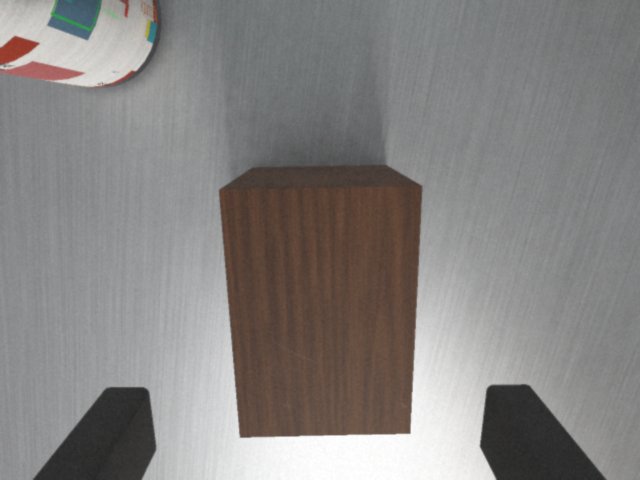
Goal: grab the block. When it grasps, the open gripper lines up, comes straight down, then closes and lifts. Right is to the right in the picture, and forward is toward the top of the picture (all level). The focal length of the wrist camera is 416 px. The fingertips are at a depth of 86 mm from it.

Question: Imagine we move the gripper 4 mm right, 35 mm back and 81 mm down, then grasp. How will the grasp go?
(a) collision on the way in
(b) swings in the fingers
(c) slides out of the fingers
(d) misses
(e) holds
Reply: e

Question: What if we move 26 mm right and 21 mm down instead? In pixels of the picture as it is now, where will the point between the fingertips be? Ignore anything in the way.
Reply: (418, 361)

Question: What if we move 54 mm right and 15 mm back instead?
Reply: (565, 477)

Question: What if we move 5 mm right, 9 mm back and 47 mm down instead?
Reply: (332, 342)

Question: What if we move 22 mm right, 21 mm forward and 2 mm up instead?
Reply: (433, 334)
